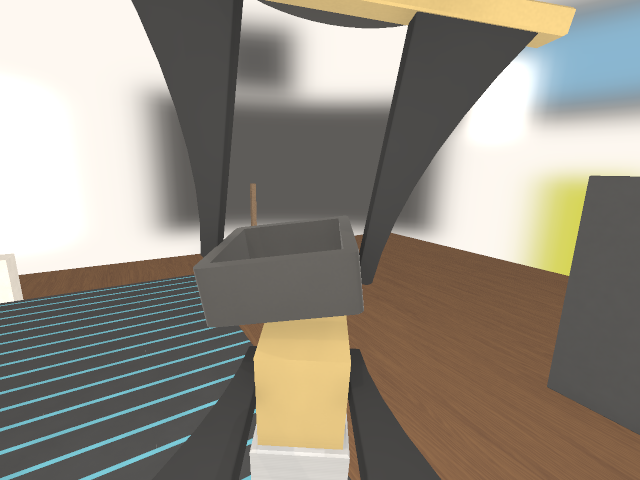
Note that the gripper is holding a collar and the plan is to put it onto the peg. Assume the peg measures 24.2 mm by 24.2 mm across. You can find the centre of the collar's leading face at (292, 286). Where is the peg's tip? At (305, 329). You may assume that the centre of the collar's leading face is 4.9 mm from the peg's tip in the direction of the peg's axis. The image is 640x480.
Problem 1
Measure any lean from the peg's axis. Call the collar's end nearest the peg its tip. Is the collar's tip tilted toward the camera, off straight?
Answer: Yes.

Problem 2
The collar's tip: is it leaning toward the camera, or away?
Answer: toward

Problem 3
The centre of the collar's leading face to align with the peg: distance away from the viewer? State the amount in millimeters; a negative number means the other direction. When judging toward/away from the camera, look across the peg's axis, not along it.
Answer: -15.5

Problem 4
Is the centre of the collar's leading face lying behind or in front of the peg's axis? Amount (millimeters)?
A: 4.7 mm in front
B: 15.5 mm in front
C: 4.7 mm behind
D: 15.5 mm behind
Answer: D

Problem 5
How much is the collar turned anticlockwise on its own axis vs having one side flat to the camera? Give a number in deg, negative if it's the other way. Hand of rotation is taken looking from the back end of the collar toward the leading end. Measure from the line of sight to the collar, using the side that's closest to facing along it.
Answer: -9.9

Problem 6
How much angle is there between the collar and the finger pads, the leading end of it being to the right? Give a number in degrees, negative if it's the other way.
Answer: 16.3

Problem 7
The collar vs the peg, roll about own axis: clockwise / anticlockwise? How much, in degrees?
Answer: 0.1 deg anticlockwise

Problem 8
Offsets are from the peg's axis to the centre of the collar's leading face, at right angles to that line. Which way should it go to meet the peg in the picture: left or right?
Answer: Right

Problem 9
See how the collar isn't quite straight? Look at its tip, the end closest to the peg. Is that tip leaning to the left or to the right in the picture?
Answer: Right

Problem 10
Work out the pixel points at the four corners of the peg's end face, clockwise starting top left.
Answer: (270, 303), (345, 307), (351, 363), (253, 358)

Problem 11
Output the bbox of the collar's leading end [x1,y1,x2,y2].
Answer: [204, 257, 365, 328]

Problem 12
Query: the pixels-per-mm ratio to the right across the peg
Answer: 3.5

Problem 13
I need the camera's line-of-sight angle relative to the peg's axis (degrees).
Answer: 52.4

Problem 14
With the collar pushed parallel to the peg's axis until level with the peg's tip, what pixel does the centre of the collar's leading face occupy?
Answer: (292, 299)

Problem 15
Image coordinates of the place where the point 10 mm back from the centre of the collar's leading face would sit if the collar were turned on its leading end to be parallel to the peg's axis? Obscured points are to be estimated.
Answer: (292, 258)
